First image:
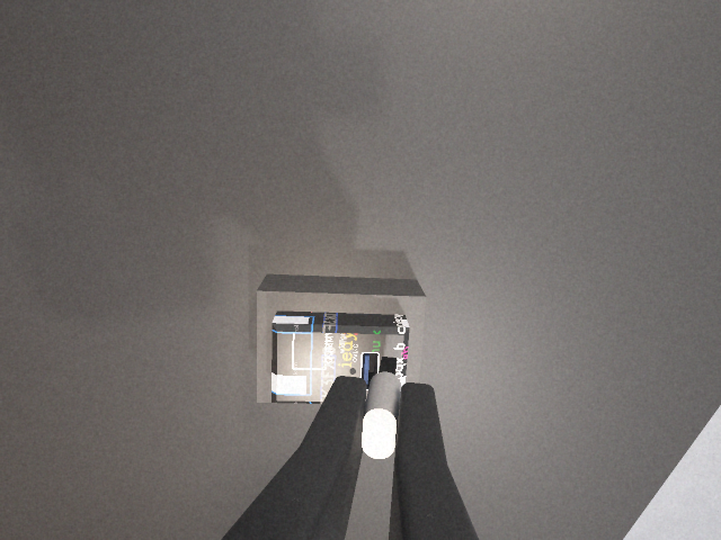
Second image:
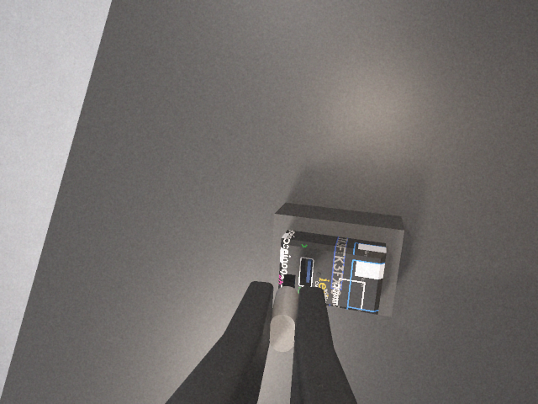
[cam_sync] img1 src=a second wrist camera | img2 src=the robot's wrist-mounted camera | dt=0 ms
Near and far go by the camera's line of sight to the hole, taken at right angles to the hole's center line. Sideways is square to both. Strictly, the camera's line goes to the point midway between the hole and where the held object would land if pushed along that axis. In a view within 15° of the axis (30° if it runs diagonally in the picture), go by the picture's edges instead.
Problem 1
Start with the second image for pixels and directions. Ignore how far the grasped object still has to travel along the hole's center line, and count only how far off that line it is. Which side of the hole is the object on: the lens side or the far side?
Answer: the far side
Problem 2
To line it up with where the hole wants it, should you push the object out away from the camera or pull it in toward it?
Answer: Pull in
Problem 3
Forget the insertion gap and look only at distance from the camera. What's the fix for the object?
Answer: Move it toward the camera.
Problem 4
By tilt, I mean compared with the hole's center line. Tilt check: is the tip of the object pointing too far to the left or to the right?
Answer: left
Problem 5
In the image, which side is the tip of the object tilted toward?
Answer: Left
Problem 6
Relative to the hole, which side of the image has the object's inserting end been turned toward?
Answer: Left
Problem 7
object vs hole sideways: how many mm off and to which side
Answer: 4 mm, left
